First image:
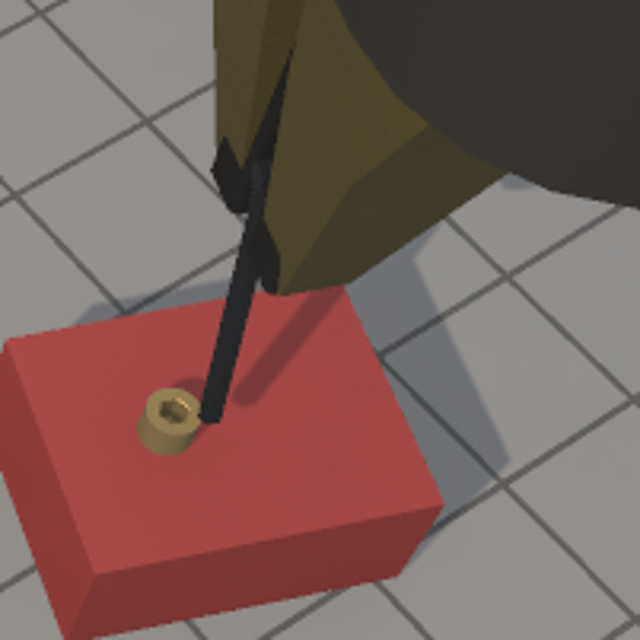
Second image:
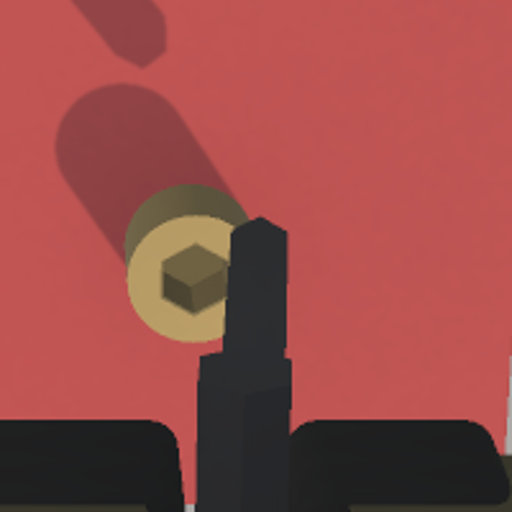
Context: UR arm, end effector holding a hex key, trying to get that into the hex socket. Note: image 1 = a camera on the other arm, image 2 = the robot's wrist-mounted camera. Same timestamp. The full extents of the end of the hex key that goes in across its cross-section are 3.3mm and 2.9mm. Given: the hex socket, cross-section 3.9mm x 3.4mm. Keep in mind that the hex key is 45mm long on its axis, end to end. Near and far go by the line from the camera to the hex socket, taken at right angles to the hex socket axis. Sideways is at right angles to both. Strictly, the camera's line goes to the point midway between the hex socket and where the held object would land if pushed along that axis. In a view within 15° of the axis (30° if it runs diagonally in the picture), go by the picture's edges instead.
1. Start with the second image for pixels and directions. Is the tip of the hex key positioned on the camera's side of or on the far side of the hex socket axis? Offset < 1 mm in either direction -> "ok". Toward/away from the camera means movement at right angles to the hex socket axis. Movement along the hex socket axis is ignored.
Camera's side
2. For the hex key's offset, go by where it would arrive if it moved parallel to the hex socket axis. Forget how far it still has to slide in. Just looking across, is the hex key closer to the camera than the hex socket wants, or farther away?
closer
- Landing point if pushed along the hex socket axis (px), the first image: (204, 427)
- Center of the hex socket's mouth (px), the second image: (195, 279)
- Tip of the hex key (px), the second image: (259, 244)
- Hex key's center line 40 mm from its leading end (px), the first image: (265, 196)
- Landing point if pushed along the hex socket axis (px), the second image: (255, 226)
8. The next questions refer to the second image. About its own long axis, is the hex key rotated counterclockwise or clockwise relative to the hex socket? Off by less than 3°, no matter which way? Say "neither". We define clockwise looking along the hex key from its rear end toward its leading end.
neither
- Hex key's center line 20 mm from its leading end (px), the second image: (250, 435)
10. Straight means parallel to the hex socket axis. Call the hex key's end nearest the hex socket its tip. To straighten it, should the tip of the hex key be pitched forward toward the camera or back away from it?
The tip should be pitched back away from the camera.
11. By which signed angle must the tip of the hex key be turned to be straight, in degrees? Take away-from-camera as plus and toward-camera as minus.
+2.3°
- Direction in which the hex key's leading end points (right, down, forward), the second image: [0.10, -0.36, 0.93]
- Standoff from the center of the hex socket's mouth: 2.6 mm
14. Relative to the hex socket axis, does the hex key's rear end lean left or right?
Left
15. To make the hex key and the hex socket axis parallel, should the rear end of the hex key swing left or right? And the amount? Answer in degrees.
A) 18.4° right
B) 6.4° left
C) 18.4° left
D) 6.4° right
D
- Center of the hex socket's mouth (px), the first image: (174, 411)
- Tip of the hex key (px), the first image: (209, 415)
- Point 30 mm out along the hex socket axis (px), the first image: (235, 269)
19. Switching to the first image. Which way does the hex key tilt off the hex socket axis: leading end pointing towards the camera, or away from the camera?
Towards
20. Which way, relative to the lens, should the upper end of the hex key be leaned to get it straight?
Toward the lens
